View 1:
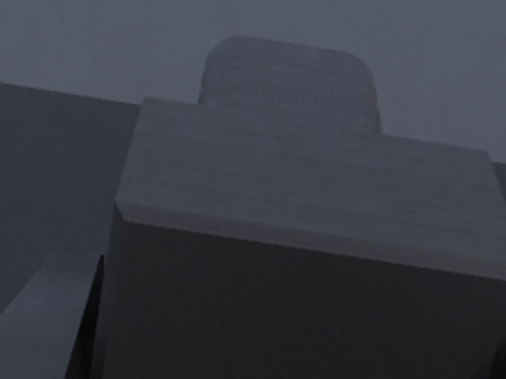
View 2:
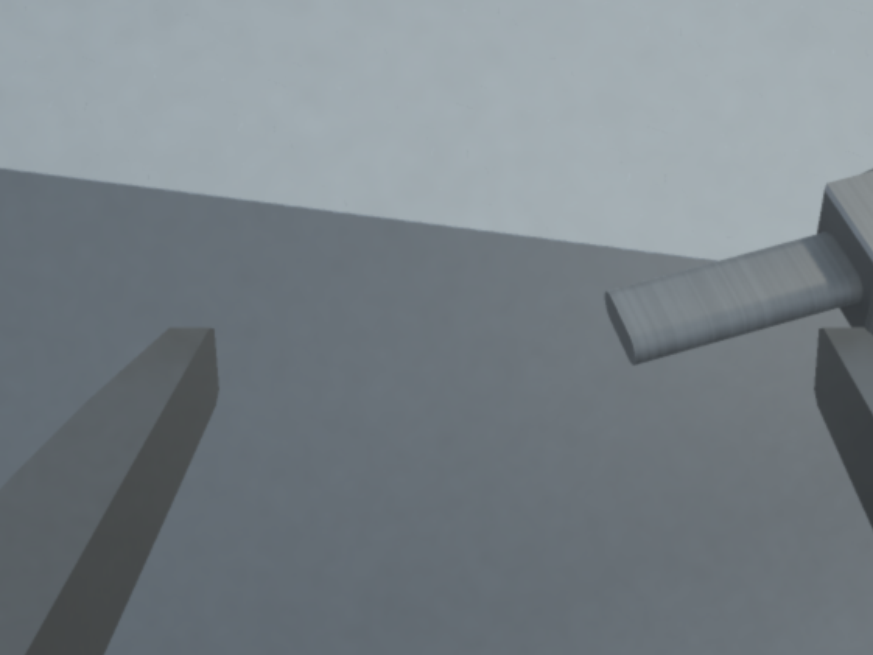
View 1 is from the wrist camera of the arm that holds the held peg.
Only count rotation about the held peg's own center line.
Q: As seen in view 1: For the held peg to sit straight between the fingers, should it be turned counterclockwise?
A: Yes
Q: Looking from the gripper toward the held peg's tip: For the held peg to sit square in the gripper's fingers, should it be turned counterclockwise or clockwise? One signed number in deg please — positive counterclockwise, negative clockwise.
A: 9.6
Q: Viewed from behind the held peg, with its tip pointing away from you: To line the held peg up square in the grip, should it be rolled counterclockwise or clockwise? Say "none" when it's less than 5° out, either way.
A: Counterclockwise
